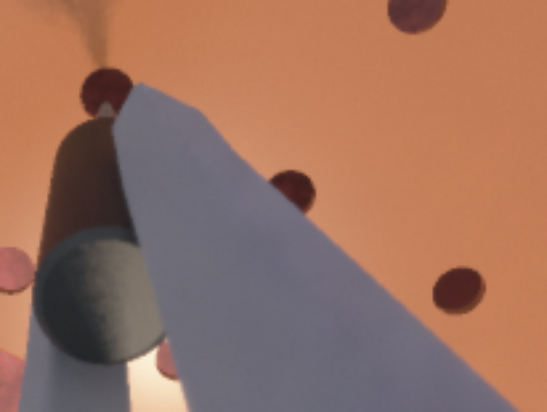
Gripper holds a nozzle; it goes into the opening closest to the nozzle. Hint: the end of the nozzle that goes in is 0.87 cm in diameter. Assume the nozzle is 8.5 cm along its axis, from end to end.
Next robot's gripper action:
It's lined up and straight, so slide it straight in.
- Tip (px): (106,106)
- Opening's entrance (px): (107,95)
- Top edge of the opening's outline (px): (108,67)
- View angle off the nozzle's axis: 12°

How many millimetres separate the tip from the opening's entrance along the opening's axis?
Can't tell exactly from nearly end-on: roughly 7 to 26 mm. A side view would help.
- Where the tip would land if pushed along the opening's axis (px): (105,97)
